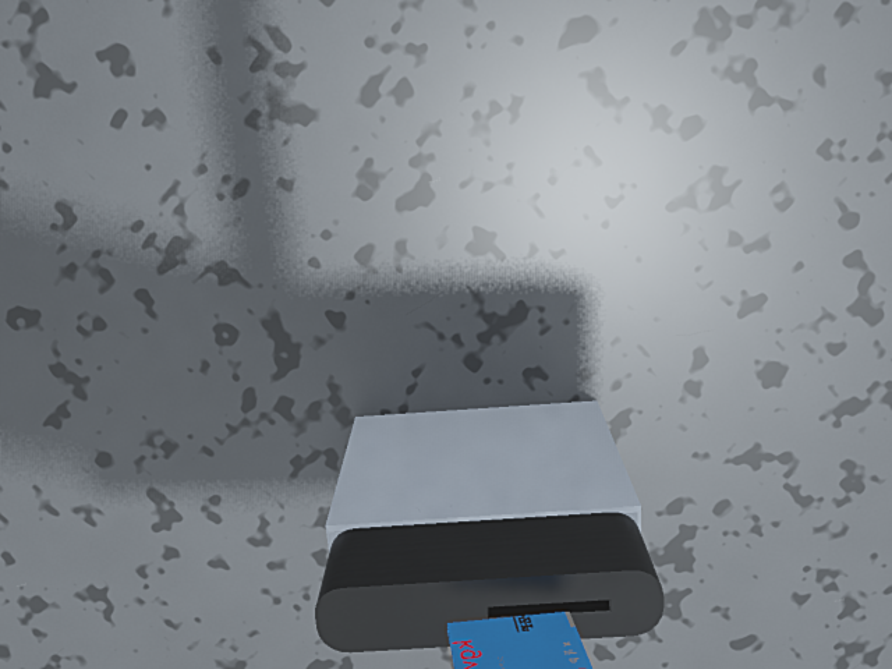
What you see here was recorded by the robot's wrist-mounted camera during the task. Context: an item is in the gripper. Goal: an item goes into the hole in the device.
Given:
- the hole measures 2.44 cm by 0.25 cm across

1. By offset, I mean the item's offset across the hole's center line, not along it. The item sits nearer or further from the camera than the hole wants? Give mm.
Nearer, 2.9 mm.
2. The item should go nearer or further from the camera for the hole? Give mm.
Further, 2.9 mm.
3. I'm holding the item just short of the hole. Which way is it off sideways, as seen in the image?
Left.
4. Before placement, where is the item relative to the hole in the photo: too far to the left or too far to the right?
It's too far to the left.
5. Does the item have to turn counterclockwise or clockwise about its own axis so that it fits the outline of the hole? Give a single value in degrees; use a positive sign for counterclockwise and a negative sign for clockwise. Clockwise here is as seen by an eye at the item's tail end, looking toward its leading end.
3
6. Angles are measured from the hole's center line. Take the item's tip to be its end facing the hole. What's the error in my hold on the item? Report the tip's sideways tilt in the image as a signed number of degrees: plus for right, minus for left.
-7°
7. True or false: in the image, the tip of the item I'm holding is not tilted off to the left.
False
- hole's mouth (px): (549, 609)
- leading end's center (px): (508, 621)
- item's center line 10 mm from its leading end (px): (518, 654)
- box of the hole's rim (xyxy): [488, 600, 609, 618]
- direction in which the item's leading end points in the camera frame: [-0.11, -0.29, 0.95]
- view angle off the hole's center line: 36 degrees
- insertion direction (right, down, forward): [0.01, -0.30, 0.95]
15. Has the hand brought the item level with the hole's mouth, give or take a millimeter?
no
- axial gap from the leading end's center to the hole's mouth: 6.2 mm
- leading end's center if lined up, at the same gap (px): (552, 628)
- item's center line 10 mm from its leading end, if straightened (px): (511, 654)
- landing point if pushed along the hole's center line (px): (506, 602)
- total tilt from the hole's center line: 7 degrees
